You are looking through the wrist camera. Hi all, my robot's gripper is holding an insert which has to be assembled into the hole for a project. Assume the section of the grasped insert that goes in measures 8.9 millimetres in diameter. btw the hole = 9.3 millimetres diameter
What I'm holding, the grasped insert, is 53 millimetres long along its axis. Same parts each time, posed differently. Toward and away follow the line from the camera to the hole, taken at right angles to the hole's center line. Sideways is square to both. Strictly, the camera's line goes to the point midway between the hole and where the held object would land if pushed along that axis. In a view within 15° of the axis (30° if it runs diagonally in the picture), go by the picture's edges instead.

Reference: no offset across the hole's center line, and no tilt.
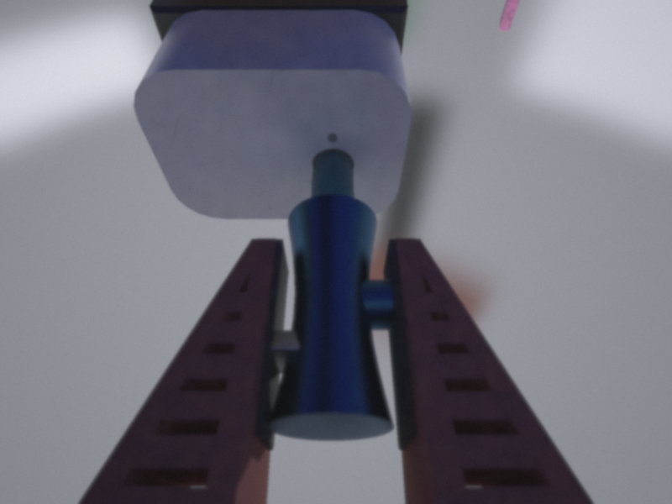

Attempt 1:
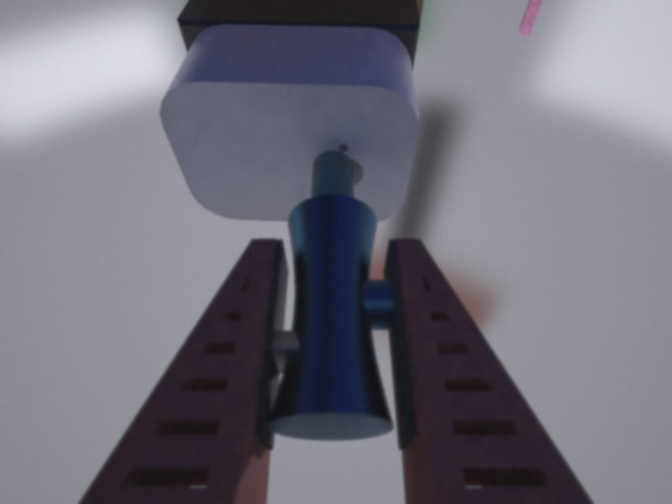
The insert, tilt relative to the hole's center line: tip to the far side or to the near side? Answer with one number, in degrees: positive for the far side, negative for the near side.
0
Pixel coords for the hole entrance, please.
(343, 173)

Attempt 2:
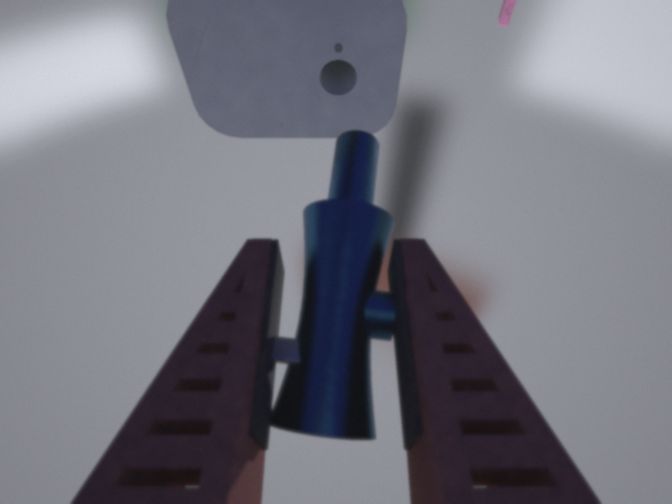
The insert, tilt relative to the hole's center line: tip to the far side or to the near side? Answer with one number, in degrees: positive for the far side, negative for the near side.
-17
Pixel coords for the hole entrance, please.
(338, 78)

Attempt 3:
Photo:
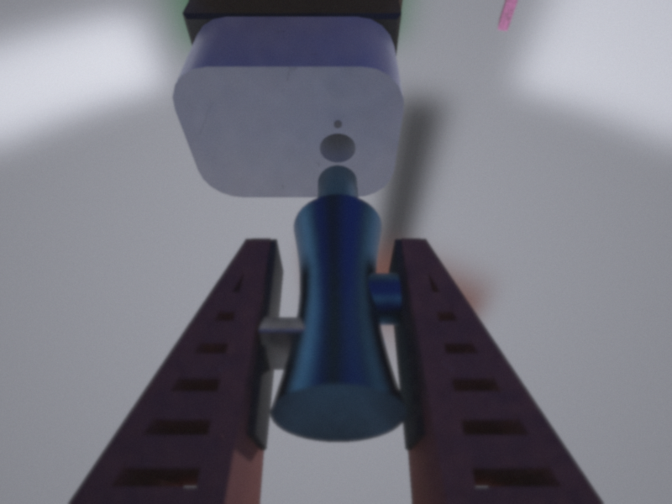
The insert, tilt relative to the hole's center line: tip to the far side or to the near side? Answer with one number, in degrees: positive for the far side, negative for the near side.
10
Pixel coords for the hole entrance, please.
(337, 148)

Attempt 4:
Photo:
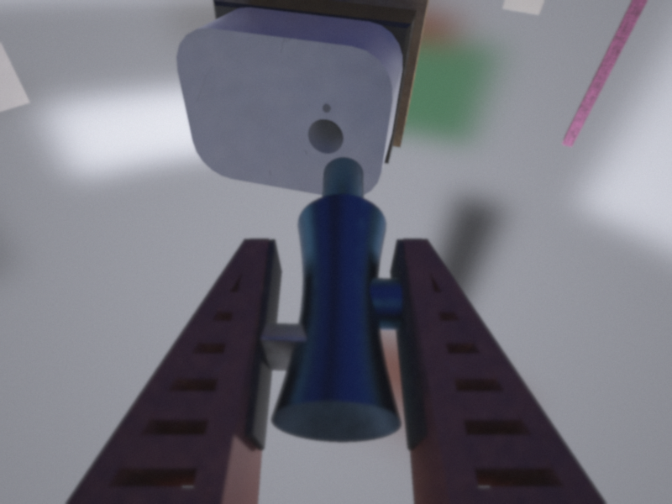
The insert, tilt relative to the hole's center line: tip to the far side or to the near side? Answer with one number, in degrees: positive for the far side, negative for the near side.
-2
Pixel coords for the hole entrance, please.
(325, 136)

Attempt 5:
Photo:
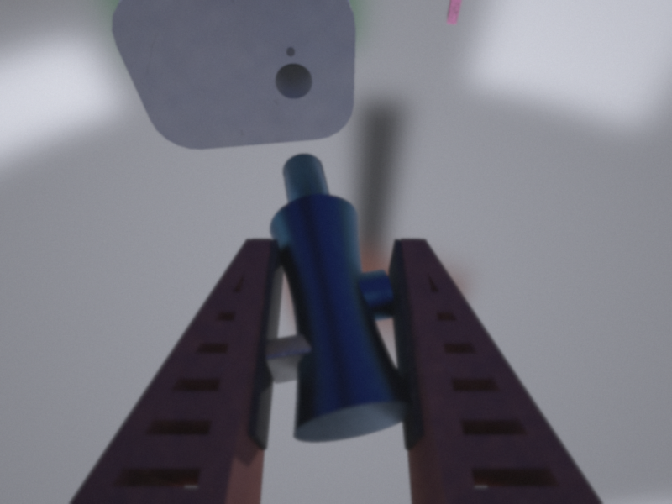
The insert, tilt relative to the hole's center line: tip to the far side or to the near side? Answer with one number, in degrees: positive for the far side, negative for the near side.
0
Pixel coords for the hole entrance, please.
(293, 81)

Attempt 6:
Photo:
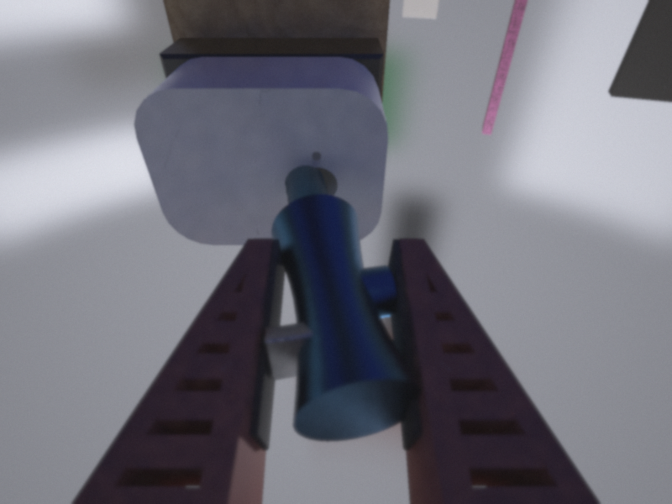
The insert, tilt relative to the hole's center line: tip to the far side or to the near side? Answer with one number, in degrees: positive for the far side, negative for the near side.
-2
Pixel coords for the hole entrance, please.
(317, 185)
